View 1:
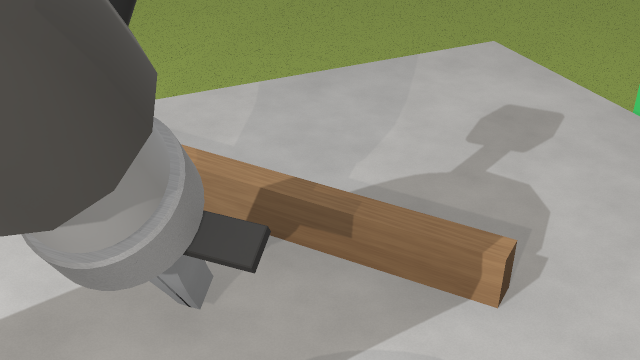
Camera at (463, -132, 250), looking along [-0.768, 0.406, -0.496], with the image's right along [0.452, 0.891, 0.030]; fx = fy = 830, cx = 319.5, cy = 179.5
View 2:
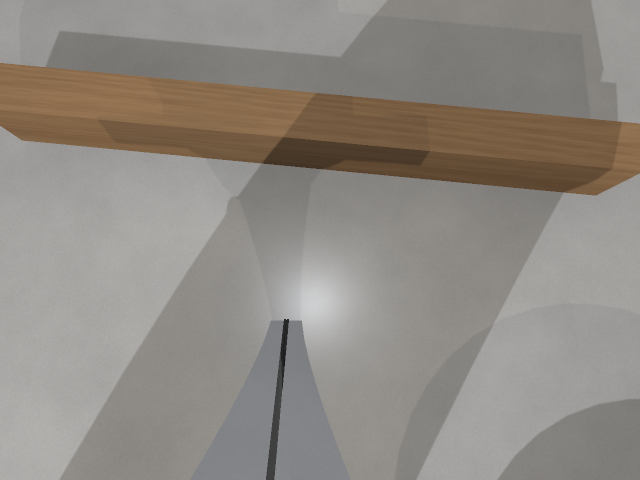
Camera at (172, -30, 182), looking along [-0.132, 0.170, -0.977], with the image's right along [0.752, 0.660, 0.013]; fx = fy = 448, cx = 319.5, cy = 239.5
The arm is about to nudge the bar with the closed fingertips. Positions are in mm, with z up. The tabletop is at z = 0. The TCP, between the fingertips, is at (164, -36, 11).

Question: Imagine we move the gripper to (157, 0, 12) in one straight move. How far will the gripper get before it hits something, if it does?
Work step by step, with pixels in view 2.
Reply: Path of the gripper's tip: (287, 338) to (337, 254)
Height above the table: 11 mm to 12 mm
Nothing is in the way.
Answer: All the way
